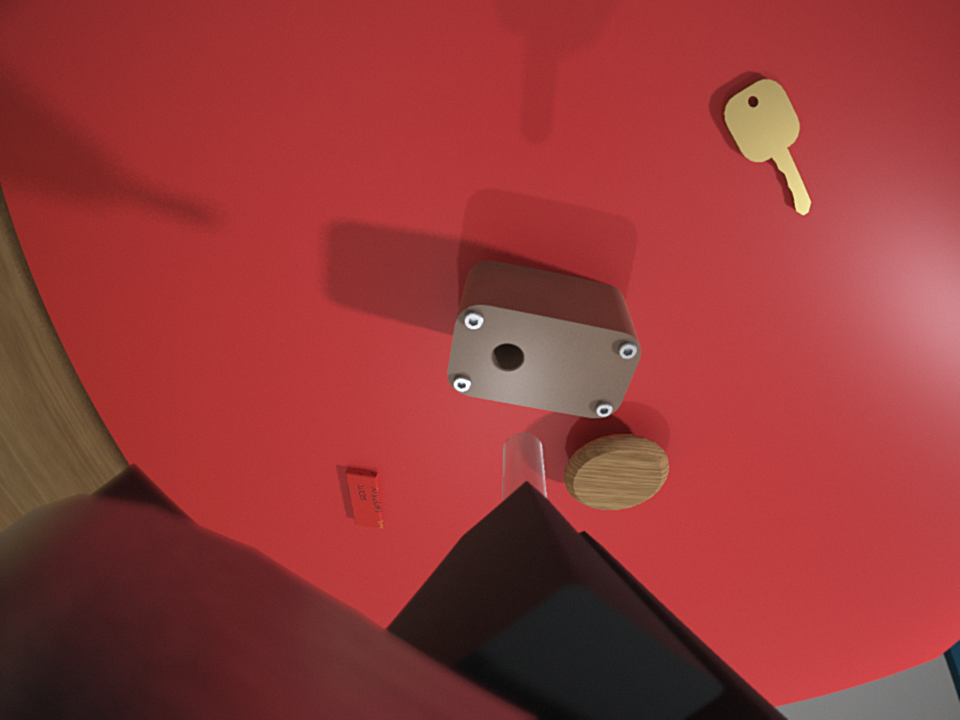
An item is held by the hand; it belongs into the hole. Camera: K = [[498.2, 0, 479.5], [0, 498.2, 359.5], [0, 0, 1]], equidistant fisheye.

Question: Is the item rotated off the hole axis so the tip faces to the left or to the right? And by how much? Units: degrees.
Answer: 2 degrees left
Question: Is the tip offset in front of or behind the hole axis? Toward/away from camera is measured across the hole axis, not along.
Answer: in front
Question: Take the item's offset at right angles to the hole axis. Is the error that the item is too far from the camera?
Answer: No
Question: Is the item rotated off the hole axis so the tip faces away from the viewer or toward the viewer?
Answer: away
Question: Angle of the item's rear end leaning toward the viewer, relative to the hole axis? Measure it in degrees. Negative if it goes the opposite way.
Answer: 9
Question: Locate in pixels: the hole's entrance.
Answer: x=507, y=357
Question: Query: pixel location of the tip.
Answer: x=522, y=446
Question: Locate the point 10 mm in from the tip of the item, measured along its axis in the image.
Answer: x=523, y=471
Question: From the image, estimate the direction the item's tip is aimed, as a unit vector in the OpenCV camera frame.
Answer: [0.05, -0.44, 0.90]
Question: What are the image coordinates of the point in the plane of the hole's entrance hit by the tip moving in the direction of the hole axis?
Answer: x=525, y=350
